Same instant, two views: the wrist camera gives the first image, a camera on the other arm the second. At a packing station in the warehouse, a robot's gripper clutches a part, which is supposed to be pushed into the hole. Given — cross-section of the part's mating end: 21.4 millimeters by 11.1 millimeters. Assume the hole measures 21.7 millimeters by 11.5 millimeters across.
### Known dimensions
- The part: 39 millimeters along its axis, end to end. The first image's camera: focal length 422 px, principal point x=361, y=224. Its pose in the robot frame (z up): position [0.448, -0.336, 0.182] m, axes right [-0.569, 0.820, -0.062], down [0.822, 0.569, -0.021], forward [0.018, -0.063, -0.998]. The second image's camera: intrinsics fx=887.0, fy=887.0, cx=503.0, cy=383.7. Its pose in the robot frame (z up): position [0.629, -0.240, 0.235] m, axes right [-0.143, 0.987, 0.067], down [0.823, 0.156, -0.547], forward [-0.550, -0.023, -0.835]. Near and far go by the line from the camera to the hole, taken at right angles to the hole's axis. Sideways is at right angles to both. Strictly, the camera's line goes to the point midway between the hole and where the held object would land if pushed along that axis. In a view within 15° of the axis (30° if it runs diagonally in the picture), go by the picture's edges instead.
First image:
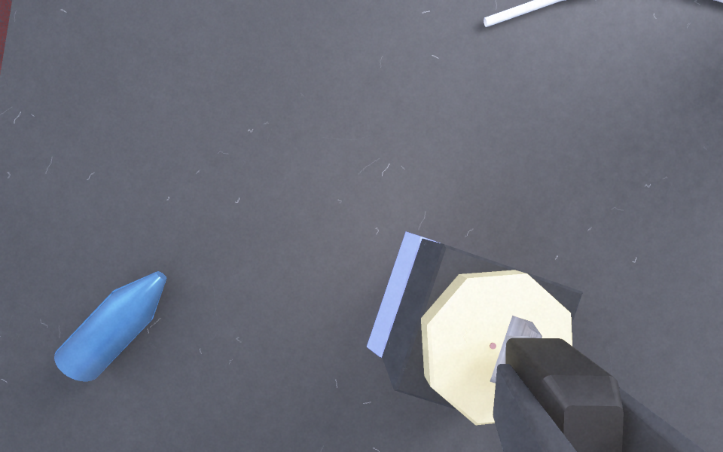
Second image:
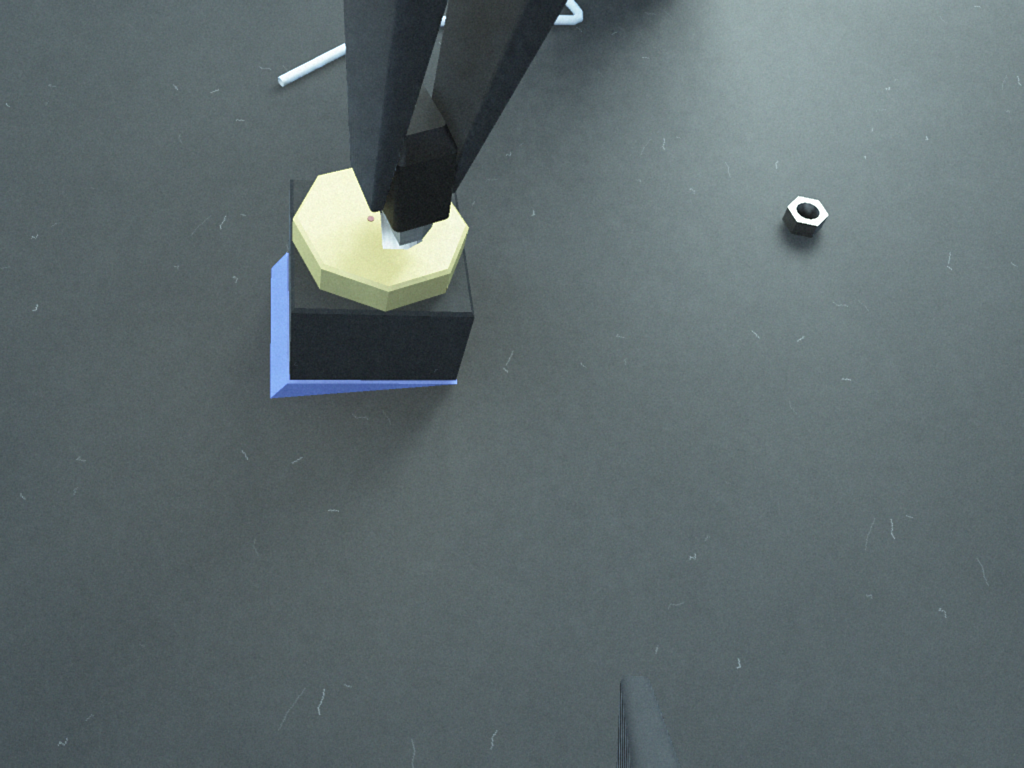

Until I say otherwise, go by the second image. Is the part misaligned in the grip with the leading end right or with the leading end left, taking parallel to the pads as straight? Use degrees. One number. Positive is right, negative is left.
2
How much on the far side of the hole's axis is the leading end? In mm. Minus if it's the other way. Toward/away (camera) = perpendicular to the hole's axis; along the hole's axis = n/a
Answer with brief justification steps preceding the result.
The second image: leading end at x=403, y=212, hole at x=400, y=220
The first image: leading end at x=523, y=371, hole at x=517, y=353
Let g be the gap along the axis, d the offset away from the second image's camera, and s the offset to the right in the second image
s ≈ 0.3 mm
In the second image it looks 2.4 mm out along the axis: 0.7 g + 0.71 d = 2.4
In the first image it looks 3.1 mm across the axis (down is positive): -0.99 d - 0.12 s = 3.1
Solving: g = 6.6 mm, d = -3.2 mm
Answer: -3.2
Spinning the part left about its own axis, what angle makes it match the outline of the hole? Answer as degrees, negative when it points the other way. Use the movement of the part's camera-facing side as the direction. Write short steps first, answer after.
Across its leading end, its midline runs from x=384, y=217 to x=421, y=207
Matched to the hole, that would run from x=383, y=212 to x=423, y=212
So it's rolled about 19° right
Answer: 19
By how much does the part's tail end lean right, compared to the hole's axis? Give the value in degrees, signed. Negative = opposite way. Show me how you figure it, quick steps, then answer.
Leading end at x=403, y=212
20 mm back along its center line: x=406, y=161
If it were straight, that would be at x=412, y=157
The difference has a component of 5.6 px left
At about 3.91 px/mm, that's 5.6 / 3.91 = 1.4 mm
Its tail end leans asin(1.4 / 20) = 4° that way, so its leading end points right
Answer: -4
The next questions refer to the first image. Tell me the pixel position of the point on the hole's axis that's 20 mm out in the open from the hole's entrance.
x=551, y=379
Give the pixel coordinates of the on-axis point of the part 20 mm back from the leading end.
x=552, y=404
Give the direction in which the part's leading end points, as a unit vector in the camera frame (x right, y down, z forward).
[0.03, -0.06, 1.00]
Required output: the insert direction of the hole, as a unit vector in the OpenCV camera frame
[-0.07, -0.03, 1.00]
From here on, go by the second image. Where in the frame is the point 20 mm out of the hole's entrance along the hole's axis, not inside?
x=409, y=168
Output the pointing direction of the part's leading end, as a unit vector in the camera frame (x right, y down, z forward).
[-0.13, 0.49, 0.86]
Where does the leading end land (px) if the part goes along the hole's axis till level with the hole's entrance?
x=400, y=228
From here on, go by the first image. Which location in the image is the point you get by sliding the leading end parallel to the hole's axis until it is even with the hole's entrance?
x=513, y=363
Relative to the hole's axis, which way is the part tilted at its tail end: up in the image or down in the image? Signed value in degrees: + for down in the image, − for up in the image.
5
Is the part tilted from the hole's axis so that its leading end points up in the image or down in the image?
Up
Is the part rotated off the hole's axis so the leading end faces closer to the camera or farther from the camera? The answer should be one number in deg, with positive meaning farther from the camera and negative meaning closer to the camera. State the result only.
3
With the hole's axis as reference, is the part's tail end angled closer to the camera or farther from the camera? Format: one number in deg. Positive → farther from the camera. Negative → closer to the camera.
-3
